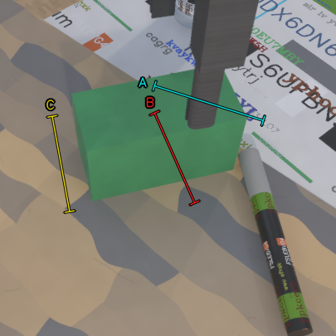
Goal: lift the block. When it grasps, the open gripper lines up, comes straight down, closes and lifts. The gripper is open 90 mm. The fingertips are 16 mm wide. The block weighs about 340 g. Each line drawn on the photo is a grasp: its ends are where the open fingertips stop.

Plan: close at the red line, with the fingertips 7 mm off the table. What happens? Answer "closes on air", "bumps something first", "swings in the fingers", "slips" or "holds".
holds
